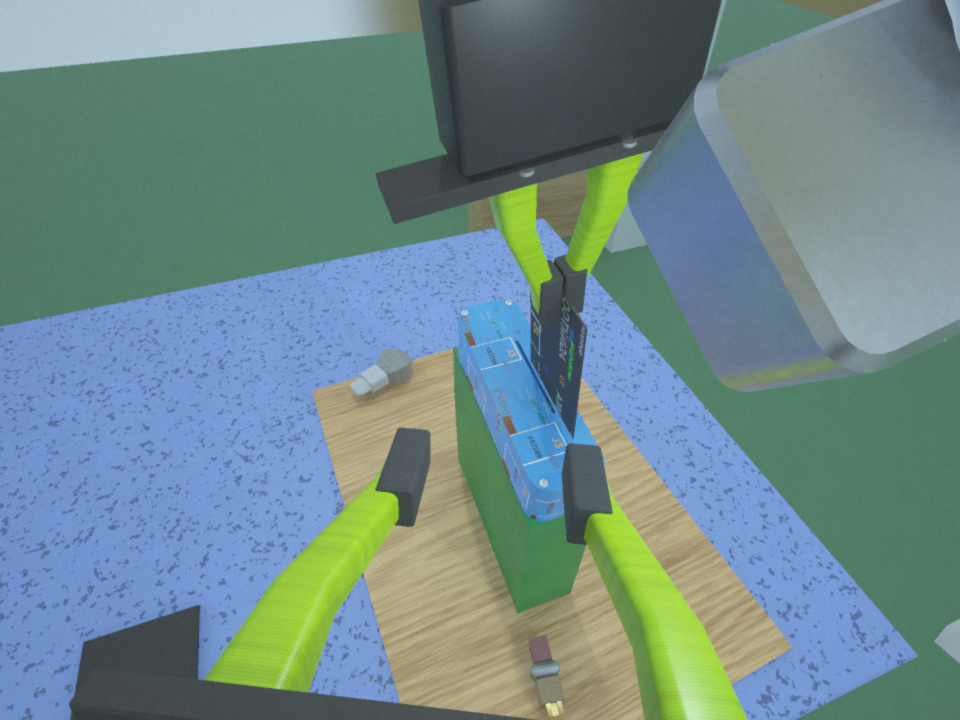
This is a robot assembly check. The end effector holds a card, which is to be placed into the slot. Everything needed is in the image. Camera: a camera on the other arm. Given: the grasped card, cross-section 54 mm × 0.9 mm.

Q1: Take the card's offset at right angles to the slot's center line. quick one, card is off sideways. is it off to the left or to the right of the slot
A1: to the right

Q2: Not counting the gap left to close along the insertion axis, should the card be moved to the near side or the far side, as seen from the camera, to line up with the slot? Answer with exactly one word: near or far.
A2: far

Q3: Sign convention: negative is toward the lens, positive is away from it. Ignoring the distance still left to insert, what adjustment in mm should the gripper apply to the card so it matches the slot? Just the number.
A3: 16.1

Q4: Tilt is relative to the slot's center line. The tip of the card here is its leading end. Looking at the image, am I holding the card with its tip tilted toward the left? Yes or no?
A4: No

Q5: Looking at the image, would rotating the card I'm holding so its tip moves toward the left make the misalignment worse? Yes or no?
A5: No

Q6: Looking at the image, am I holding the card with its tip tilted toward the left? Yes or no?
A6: No

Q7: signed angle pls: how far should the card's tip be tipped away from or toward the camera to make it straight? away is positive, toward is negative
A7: -4°

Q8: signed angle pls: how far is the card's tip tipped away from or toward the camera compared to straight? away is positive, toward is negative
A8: +4°
